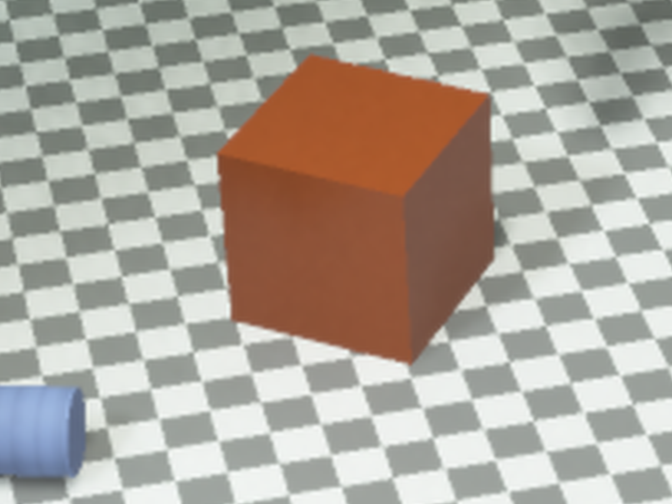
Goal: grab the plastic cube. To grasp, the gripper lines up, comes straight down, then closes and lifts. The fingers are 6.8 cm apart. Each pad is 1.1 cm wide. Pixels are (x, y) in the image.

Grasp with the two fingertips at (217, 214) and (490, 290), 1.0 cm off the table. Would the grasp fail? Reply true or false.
false
